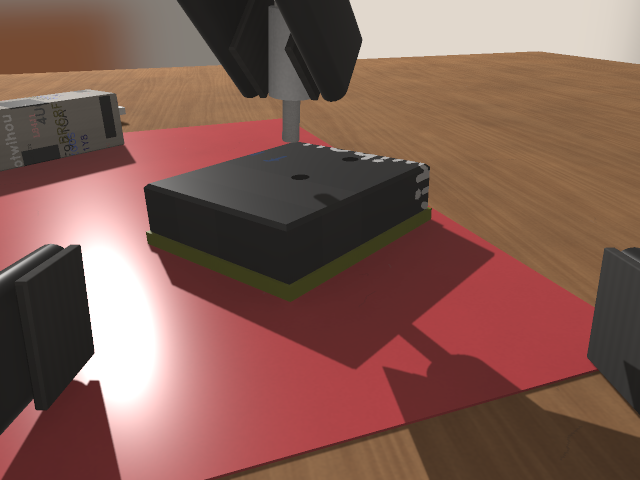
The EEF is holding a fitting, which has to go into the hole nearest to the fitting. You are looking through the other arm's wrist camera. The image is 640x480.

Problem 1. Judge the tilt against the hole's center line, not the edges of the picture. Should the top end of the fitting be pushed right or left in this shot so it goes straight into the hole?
Left.
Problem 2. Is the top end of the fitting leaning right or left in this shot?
Right.
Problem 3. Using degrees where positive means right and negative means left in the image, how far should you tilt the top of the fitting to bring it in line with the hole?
-4°
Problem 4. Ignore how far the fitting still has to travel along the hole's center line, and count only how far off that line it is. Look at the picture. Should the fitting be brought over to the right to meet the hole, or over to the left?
right
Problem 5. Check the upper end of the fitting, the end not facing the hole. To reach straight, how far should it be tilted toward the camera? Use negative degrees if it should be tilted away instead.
-5°
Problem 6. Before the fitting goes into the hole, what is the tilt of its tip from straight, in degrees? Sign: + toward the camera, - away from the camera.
-5°
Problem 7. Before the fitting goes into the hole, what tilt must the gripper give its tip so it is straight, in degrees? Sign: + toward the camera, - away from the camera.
+5°
